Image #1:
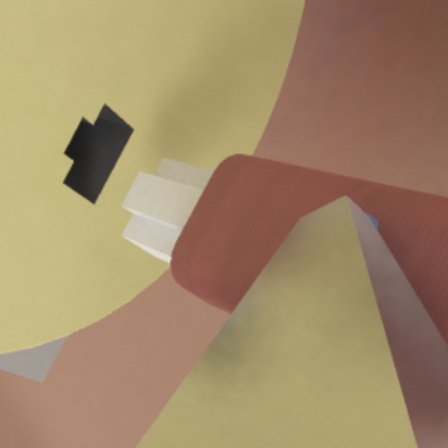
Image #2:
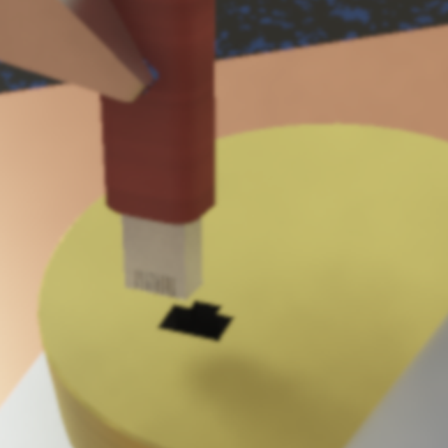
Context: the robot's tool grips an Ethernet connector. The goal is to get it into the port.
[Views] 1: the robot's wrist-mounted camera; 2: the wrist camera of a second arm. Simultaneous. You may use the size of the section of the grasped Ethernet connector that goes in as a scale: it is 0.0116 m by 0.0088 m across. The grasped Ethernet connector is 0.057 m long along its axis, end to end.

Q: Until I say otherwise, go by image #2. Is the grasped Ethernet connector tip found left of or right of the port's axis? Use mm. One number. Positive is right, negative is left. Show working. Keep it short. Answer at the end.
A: Tip at (163, 287), port at (195, 322)
Gap along the axis ≈ 10.6 mm
Pushed straight in, it lands at (171, 333)
Its miss has a component of 25.4 px left
Scale that way ≈ 5.63 px/mm
Offset = 25.4 / 5.63 = 4.5 mm
Answer: -4.5

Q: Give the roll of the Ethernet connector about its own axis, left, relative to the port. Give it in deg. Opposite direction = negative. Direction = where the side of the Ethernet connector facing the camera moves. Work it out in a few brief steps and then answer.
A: Across its tip, its midline runs from (133, 280) to (194, 293)
Matched to the port, that would run from (133, 280) to (194, 293)
So it's rolled about 0°
Answer: 0

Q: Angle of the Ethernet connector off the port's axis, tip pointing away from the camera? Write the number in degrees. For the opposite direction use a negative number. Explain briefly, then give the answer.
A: If it were straight, the Ethernet connector would be seen about 52° from end-on
It's seen about 64° from end-on
Its back end leans 64 - 52 = 12° away from the camera, so its tip points towards the camera
Answer: -12

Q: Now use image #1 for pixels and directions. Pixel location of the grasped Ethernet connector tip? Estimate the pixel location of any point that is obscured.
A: (158, 208)

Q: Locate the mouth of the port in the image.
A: (99, 155)

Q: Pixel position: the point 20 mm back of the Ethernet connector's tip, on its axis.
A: (254, 241)

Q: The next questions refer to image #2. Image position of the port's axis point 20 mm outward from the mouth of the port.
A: (182, 232)

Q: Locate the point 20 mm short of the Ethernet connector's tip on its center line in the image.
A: (160, 177)

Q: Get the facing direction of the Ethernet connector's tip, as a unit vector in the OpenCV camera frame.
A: [-0.05, 0.83, 0.56]

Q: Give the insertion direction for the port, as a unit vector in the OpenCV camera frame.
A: [0.03, 0.69, 0.73]

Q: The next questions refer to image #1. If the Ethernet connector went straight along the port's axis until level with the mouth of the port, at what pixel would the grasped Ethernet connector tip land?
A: (107, 186)

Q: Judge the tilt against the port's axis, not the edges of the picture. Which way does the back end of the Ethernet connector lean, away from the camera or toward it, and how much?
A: Toward the camera, 13 degrees.

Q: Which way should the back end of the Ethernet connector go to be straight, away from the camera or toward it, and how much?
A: Away from the camera, 13 degrees.
